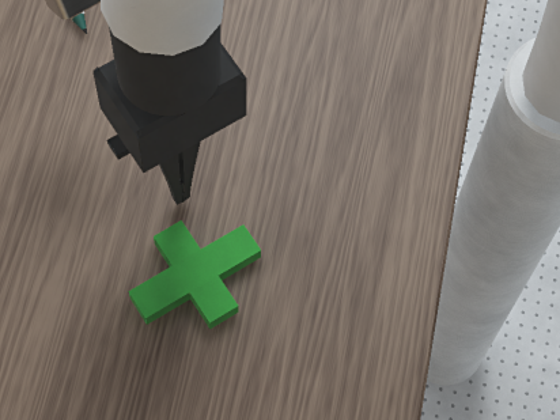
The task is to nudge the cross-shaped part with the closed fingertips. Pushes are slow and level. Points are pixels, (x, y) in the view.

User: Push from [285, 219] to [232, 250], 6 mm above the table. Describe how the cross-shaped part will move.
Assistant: It slides along with almost no turn.
